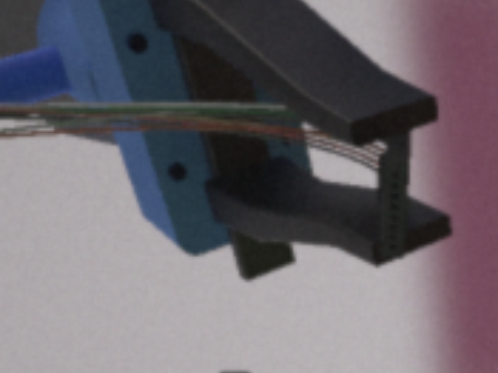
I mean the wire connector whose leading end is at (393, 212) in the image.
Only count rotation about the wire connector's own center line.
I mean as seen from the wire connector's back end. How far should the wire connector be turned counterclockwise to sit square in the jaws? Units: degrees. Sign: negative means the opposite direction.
-10
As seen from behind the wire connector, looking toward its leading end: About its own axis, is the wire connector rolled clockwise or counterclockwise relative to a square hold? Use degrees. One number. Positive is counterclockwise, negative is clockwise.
10
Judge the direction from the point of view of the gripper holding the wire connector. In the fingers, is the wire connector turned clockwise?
no
